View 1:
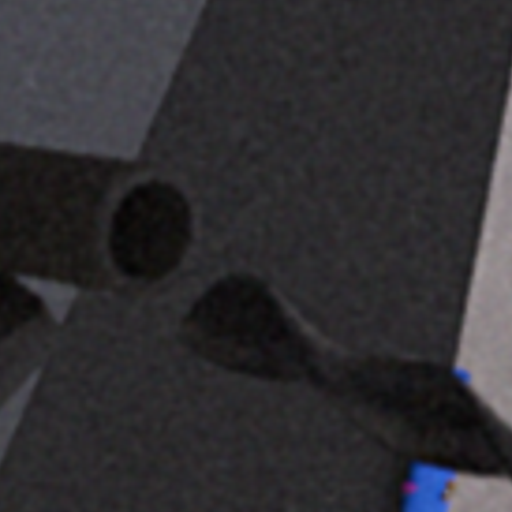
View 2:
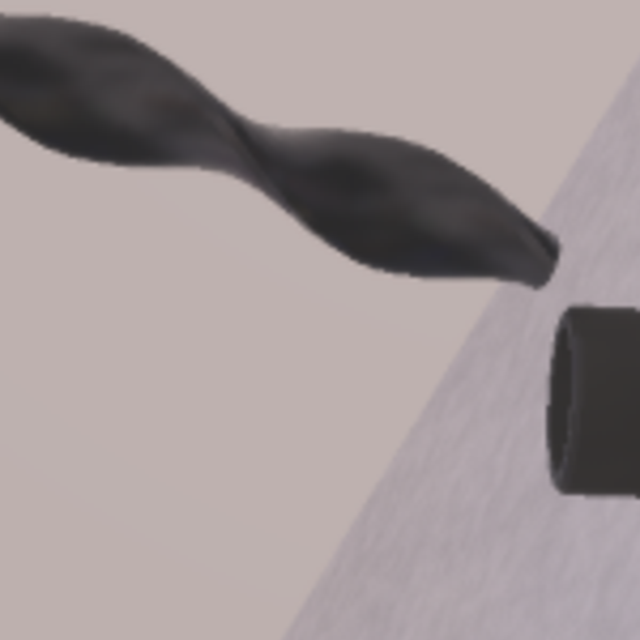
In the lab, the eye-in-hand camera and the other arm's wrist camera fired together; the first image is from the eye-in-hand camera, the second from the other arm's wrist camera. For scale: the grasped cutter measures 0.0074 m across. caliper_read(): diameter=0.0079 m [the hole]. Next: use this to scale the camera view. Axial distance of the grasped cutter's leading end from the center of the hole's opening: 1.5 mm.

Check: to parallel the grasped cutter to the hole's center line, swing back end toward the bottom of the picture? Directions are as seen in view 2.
Yes
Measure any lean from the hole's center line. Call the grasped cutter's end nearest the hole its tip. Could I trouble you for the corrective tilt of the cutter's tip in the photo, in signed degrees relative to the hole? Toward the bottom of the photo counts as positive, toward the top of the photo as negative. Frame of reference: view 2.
-16°
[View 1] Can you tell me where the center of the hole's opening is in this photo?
(151, 231)
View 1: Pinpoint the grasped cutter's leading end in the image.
(208, 306)
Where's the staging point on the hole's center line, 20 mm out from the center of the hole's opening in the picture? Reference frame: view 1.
(333, 262)
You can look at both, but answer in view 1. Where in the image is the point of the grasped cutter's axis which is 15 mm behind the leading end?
(357, 378)
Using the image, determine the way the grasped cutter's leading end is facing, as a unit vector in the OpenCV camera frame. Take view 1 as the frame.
[-0.85, -0.30, 0.43]
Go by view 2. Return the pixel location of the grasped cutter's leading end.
(544, 261)
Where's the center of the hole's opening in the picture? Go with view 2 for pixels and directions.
(560, 398)
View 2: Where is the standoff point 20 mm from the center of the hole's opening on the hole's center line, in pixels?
(206, 382)
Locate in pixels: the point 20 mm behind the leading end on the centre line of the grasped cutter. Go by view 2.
(218, 139)
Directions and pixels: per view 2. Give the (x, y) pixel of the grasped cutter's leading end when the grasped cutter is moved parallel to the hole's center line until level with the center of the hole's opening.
(570, 262)
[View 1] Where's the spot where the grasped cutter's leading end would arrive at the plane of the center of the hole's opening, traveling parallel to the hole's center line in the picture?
(196, 304)
